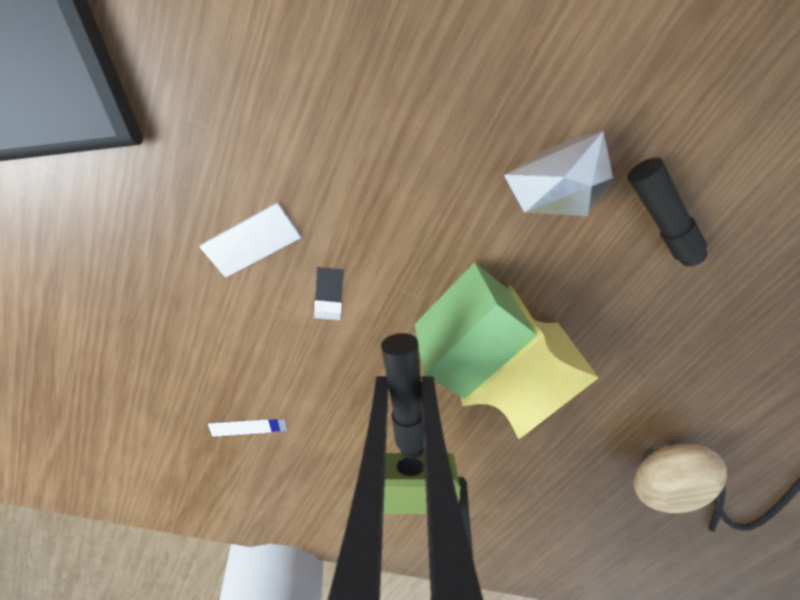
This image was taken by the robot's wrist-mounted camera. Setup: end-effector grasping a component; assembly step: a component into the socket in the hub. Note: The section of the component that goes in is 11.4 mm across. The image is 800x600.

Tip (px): [412, 448]
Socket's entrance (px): [410, 466]
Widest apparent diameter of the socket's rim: 27 px
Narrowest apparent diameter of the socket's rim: 19 px
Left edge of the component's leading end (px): [400, 449]
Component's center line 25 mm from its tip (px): [407, 407]
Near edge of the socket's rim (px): [410, 476]
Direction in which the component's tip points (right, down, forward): [0.10, 0.85, 0.51]
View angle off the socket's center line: 50 degrees
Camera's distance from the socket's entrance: 19.3 cm
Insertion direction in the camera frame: [0.00, 0.95, 0.31]
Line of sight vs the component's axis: 40 degrees
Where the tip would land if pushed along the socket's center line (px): [412, 463]
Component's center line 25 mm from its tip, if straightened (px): [413, 399]
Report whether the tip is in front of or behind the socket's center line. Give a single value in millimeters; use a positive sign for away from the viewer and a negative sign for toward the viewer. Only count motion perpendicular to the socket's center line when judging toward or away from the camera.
+1.8
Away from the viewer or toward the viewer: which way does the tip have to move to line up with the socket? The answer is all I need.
Toward
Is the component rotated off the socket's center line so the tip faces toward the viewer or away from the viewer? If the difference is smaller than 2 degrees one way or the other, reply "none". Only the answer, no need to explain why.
Away
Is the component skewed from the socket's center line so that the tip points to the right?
Yes
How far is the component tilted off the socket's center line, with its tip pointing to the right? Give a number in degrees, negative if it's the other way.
+5
